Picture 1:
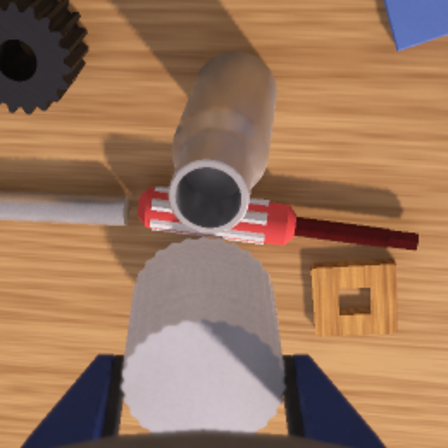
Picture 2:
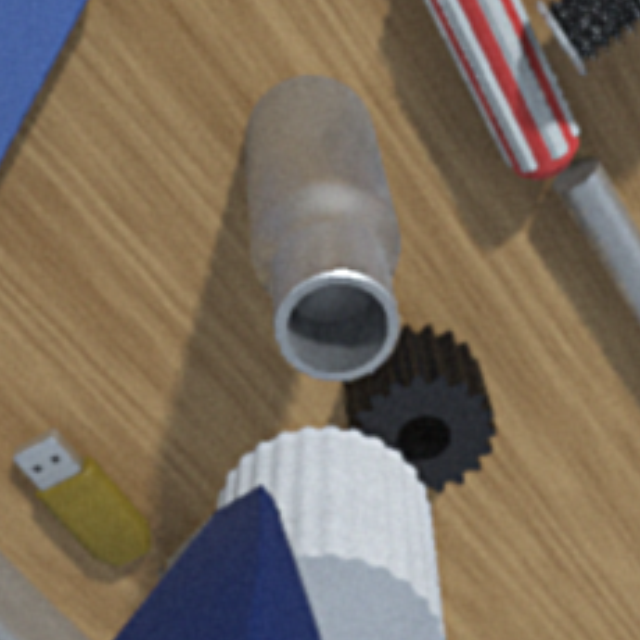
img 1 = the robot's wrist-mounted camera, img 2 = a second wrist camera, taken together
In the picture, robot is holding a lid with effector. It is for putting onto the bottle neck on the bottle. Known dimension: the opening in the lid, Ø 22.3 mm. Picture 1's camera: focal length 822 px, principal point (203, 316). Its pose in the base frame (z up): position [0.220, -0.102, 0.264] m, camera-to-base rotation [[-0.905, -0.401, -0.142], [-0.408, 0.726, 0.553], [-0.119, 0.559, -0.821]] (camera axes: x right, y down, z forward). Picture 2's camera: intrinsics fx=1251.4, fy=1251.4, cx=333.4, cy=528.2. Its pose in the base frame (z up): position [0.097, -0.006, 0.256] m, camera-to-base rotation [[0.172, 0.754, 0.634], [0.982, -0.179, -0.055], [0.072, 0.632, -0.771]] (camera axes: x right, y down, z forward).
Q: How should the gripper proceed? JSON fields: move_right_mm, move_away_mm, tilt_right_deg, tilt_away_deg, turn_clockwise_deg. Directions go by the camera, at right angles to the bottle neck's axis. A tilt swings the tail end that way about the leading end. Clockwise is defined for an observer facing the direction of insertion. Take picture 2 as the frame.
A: {"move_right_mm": 5.5, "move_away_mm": 2.7, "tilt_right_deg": 4, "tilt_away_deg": 6, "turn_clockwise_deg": 0}
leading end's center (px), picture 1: (203, 299)
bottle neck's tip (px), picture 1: (208, 198)
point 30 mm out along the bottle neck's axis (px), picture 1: (192, 258)
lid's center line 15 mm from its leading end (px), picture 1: (203, 344)
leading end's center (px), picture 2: (323, 520)
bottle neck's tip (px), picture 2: (337, 329)
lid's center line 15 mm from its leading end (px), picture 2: (322, 589)
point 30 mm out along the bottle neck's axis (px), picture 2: (353, 435)
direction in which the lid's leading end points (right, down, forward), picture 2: [0.00, -0.56, 0.83]
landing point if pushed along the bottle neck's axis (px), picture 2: (302, 319)
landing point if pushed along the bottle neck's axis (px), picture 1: (228, 186)
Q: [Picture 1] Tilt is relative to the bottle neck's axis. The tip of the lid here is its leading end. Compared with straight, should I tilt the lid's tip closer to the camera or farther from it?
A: Closer to the camera.
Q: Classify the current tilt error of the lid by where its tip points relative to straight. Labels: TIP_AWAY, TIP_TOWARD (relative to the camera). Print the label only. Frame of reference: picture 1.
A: TIP_AWAY
